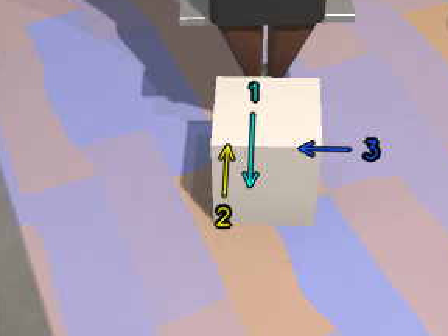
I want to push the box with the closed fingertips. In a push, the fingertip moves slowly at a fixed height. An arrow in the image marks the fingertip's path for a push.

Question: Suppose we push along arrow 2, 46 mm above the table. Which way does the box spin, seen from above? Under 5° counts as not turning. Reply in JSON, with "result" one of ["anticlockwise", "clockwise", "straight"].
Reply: {"result": "clockwise"}

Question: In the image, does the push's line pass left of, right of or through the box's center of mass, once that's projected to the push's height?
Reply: Left of it

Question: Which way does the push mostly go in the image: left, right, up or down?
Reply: up

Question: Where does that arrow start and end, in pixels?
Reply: From (224, 195) to (227, 146)
